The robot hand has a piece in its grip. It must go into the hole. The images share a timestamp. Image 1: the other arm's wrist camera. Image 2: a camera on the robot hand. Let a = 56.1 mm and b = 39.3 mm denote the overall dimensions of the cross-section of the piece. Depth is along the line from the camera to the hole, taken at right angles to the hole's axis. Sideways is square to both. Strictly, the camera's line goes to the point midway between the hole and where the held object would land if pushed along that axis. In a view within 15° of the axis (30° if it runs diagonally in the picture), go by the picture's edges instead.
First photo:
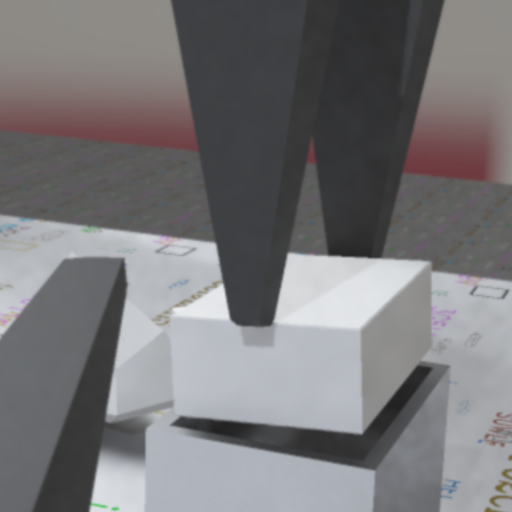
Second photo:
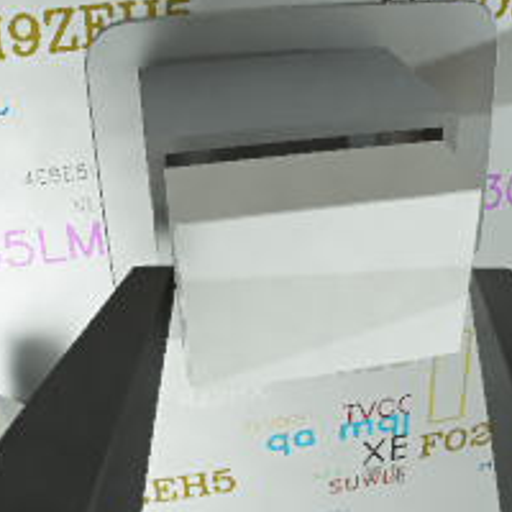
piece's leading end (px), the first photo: (313, 379)
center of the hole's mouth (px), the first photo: (312, 394)
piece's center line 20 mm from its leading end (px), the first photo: (310, 290)
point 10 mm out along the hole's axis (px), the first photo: (314, 350)
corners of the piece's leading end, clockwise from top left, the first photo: (174, 416), (275, 336), (431, 348), (362, 435)
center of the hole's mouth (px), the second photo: (309, 228)
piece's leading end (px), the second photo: (307, 237)
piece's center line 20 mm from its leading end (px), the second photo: (331, 293)
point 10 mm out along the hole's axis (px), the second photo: (321, 251)
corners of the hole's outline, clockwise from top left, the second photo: (164, 154), (443, 126), (432, 291), (182, 326)
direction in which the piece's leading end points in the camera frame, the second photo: [-0.25, -0.52, 0.81]
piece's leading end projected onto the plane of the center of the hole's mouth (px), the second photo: (304, 230)
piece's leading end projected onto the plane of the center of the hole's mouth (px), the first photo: (312, 392)
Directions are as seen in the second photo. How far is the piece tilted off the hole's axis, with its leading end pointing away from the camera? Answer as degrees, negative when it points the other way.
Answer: -4.2
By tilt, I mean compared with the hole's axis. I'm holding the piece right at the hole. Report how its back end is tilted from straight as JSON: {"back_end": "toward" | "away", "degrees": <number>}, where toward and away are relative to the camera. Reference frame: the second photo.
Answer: {"back_end": "away", "degrees": 4.2}
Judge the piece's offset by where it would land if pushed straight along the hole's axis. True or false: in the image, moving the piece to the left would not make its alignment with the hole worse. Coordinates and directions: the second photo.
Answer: False
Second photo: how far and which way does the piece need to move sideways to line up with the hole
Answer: 1.2 mm right
